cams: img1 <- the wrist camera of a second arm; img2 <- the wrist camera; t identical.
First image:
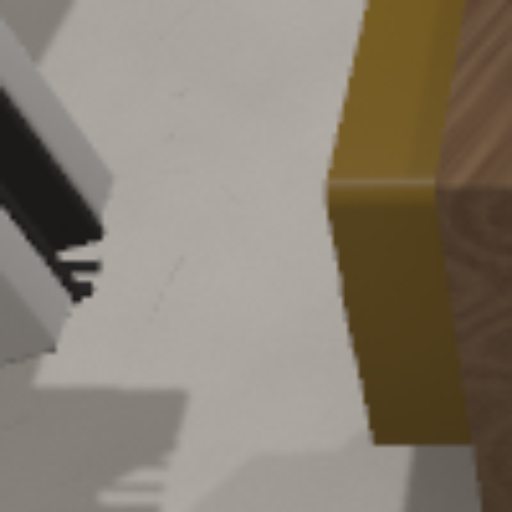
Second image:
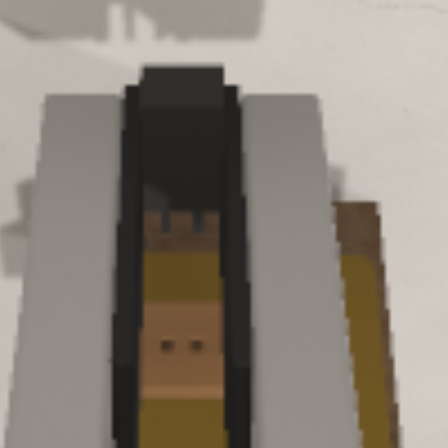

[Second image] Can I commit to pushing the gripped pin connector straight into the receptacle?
Yes. It's lined up and straight, so slide it straight in.

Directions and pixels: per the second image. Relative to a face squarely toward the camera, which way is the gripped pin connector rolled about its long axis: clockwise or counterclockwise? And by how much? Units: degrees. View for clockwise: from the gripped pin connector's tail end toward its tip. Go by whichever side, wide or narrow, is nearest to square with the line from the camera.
Hard to tell from this view: probably between 23° clockwise and 6° counterclockwise. A closer look or another angle would help.

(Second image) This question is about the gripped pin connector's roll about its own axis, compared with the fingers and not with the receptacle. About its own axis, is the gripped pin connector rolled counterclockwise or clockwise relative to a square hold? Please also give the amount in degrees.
Hard to tell from this view: probably between 17° clockwise and 12° counterclockwise. A closer look or another angle would help.

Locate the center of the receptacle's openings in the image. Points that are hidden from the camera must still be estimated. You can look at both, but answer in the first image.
[355, 274]

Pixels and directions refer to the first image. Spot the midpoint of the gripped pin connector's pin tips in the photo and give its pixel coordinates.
[96, 277]

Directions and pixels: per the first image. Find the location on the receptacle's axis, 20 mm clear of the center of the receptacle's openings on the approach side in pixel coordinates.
[169, 277]

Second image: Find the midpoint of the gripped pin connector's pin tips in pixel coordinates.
[182, 228]

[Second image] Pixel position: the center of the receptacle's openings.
[182, 344]

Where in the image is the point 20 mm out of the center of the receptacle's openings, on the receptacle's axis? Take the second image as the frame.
[182, 264]

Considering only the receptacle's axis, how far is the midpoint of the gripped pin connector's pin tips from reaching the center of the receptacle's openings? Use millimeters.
28 mm

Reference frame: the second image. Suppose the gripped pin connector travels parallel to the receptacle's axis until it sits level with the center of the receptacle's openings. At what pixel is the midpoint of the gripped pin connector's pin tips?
[182, 344]

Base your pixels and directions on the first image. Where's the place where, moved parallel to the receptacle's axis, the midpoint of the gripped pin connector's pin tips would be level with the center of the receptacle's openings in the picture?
[355, 274]
